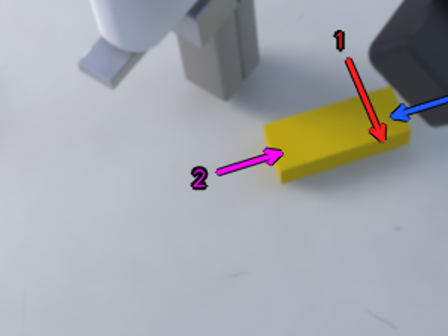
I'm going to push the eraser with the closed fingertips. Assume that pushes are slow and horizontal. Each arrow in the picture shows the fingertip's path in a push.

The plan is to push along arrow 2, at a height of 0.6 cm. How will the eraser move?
It slides along with almost no turn.
